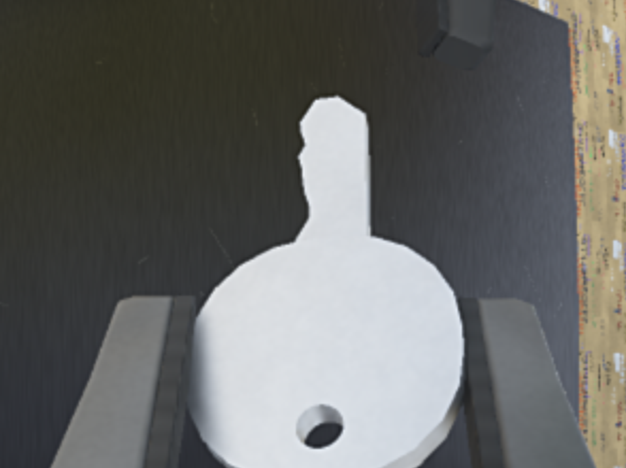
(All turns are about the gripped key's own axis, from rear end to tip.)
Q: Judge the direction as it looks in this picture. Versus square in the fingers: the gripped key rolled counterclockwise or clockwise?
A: Counterclockwise
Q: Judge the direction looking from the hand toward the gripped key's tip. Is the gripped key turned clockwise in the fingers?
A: No
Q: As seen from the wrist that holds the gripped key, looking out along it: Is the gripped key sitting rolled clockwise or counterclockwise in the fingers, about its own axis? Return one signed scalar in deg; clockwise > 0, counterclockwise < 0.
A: -12
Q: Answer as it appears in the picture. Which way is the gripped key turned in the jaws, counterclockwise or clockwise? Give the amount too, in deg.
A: Counterclockwise, 12°
